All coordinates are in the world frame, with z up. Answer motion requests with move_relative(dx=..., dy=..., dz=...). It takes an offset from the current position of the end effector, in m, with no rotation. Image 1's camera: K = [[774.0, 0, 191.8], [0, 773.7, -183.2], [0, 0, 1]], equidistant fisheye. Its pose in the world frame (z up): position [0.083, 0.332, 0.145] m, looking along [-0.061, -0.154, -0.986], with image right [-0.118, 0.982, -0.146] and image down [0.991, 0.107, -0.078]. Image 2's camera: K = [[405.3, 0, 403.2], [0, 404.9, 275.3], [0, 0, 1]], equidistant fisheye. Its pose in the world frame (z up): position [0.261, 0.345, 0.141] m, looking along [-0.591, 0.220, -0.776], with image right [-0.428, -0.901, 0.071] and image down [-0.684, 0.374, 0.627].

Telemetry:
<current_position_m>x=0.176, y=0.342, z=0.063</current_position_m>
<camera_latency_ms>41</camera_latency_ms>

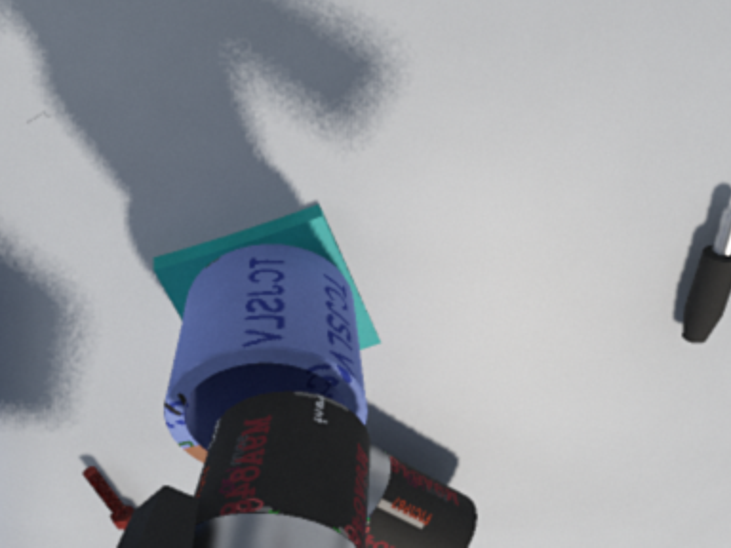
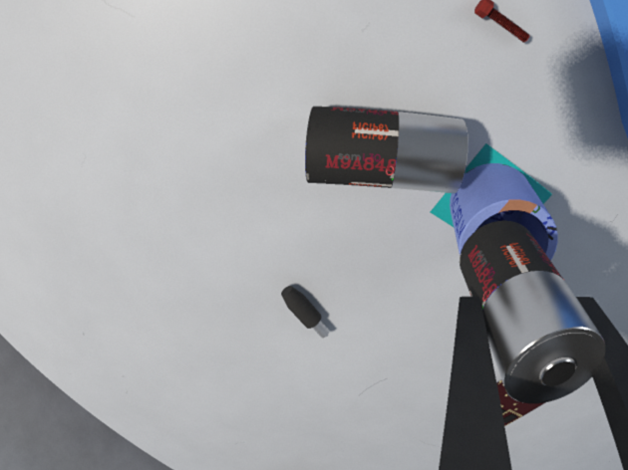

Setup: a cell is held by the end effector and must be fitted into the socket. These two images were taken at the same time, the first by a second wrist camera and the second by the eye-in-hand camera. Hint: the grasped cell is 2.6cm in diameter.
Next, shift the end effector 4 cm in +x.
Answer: move_relative(dx=0.040, dy=0.000, dz=0.000)
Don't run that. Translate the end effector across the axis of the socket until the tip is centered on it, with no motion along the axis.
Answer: move_relative(dx=-0.001, dy=-0.005, dz=0.000)
